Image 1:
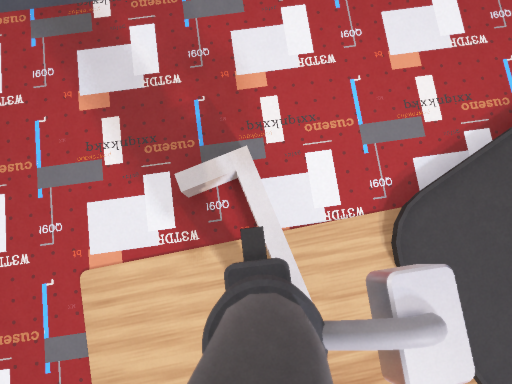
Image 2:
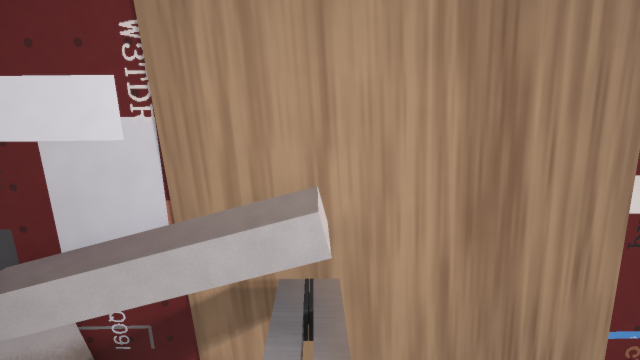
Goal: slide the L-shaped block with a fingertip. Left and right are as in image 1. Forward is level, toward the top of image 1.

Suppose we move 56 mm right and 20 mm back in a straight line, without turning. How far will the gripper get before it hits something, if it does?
About 19 mm
